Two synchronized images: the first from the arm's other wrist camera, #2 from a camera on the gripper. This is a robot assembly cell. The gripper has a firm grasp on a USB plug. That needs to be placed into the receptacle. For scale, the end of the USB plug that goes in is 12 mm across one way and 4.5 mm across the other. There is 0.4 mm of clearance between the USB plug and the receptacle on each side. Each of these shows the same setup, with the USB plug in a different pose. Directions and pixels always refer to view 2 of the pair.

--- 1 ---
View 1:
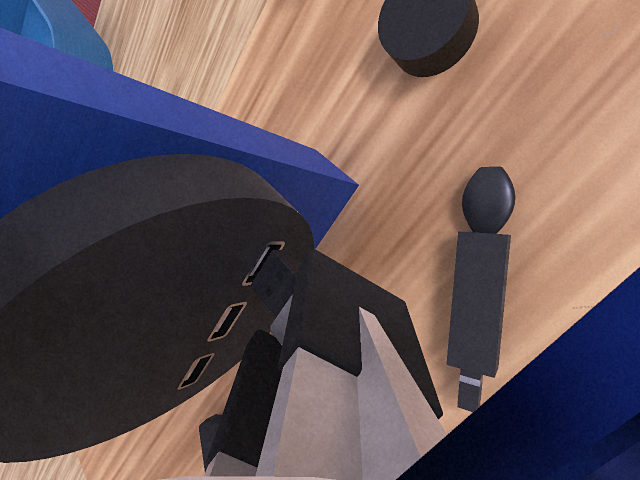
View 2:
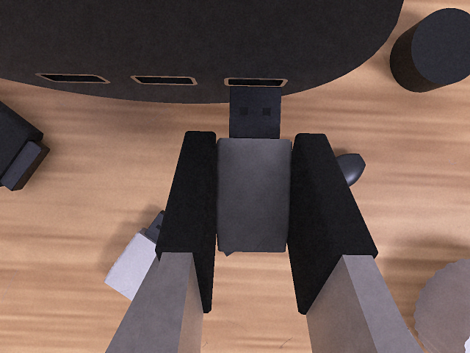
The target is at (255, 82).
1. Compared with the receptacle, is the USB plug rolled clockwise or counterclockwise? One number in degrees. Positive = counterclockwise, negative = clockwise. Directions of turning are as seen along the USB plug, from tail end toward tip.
0
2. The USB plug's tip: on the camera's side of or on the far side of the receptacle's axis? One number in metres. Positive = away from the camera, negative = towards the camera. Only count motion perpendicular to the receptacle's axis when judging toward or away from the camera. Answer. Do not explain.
0.000
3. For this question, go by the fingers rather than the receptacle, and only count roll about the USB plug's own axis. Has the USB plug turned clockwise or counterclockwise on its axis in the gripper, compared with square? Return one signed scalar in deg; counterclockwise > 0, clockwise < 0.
0
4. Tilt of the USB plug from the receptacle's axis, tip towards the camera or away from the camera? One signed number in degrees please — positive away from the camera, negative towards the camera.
0
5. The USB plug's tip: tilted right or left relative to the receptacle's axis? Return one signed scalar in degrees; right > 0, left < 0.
0
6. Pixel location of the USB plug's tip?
(255, 88)
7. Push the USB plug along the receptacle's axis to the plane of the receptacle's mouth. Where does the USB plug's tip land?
(255, 82)

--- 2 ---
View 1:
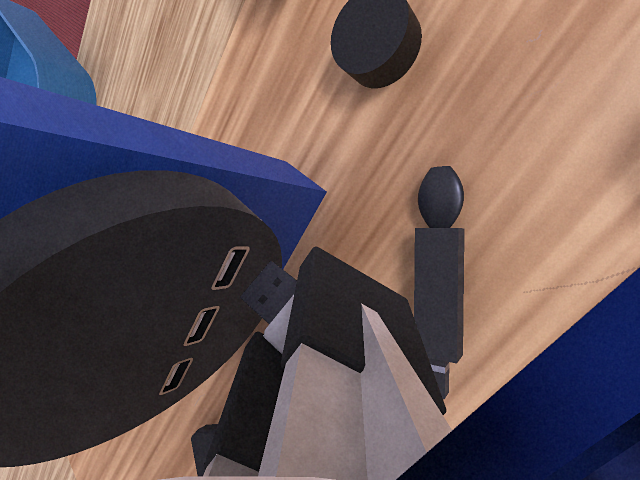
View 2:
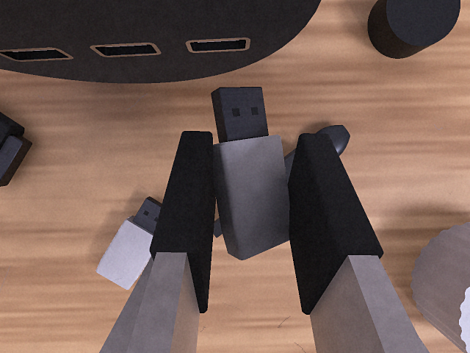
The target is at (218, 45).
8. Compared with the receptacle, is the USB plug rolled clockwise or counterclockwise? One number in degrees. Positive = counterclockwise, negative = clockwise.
-31
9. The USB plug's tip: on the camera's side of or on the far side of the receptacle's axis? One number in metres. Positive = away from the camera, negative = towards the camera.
0.000
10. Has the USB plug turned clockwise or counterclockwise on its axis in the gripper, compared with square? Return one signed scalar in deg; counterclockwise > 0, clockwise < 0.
-31
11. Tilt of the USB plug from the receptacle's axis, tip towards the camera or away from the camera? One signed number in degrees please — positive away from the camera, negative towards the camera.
-1
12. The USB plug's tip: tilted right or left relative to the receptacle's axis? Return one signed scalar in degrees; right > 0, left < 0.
-6
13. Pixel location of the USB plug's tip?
(236, 89)
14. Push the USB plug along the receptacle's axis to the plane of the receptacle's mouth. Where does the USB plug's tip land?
(234, 44)

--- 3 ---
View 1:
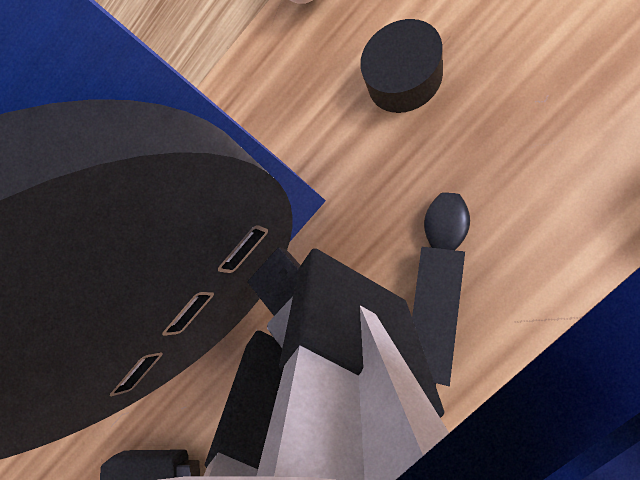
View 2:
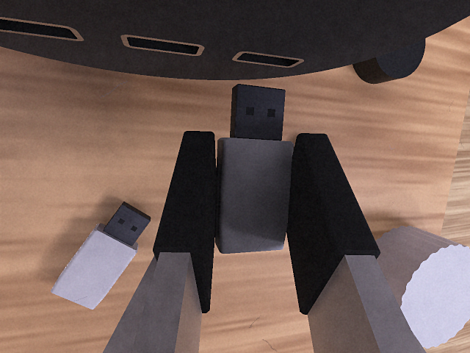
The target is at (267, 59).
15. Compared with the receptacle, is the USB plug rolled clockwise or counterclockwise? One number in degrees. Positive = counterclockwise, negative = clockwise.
1
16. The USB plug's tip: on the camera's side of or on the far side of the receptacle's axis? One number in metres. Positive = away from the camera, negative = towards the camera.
0.005
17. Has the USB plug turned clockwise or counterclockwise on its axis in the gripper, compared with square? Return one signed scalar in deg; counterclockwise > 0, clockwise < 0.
-15
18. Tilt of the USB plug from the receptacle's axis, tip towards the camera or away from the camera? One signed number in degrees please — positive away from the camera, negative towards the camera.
2
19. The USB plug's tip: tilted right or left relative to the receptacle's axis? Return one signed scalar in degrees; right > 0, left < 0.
1
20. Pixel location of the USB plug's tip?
(258, 88)
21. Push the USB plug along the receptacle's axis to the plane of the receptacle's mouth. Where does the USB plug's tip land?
(259, 65)

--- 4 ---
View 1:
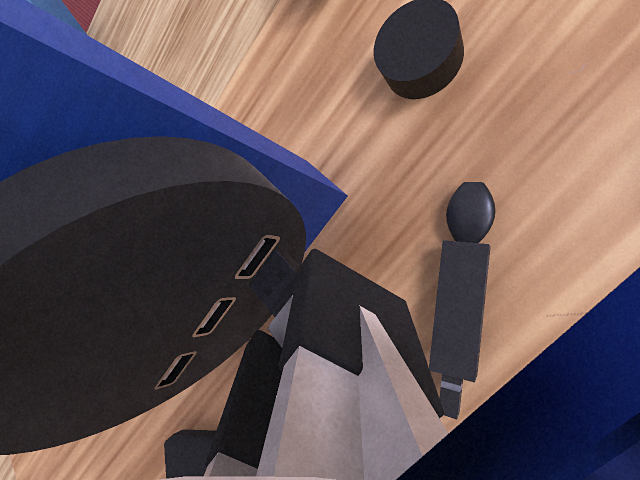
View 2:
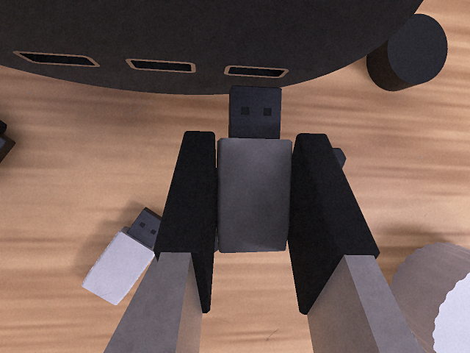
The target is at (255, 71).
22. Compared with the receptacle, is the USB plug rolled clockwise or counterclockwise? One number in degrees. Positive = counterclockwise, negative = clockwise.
0
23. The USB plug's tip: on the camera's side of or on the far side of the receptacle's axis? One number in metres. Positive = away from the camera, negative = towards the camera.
0.000
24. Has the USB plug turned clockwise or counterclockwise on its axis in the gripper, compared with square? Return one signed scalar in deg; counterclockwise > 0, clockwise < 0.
-7
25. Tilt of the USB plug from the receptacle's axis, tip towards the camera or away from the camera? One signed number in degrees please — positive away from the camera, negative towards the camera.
0
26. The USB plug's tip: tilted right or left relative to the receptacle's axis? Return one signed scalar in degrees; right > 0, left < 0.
0
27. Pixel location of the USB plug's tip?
(255, 88)
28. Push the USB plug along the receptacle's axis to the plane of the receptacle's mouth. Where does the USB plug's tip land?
(255, 72)

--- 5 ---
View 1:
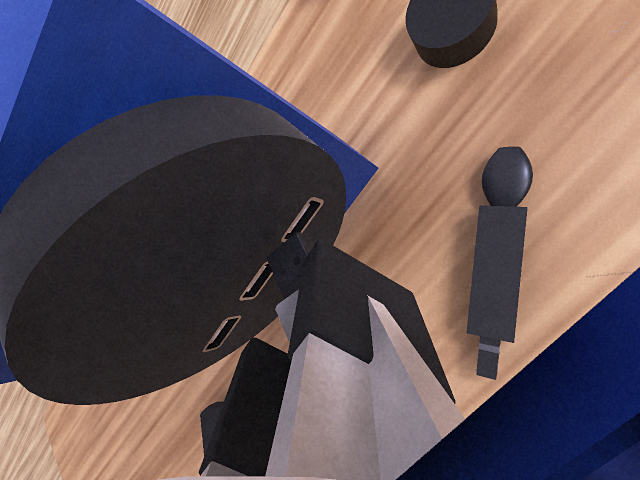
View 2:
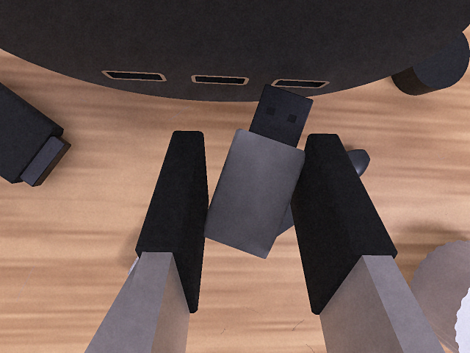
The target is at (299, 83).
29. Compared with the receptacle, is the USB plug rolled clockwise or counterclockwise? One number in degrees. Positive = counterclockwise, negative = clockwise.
9
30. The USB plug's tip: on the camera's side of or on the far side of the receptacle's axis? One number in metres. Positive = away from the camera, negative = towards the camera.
-0.008
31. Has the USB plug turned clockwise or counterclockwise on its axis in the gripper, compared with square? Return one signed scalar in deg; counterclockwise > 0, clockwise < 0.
4
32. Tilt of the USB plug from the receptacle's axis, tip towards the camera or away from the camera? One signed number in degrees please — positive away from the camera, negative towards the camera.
6
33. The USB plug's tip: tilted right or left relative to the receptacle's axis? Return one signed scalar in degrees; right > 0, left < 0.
18
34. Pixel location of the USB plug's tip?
(288, 94)
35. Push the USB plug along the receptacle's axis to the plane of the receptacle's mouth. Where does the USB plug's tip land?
(288, 75)
